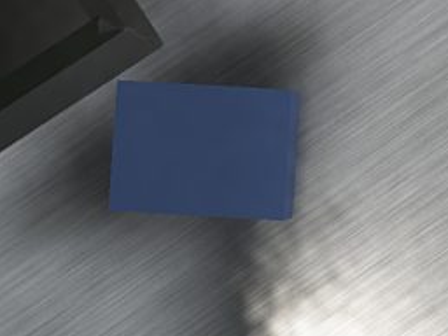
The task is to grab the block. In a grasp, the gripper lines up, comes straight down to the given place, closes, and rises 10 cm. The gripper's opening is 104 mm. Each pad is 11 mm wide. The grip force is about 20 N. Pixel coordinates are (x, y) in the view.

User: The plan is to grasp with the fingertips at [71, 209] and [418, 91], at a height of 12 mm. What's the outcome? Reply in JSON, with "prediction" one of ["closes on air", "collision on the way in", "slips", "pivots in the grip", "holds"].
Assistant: {"prediction": "holds"}
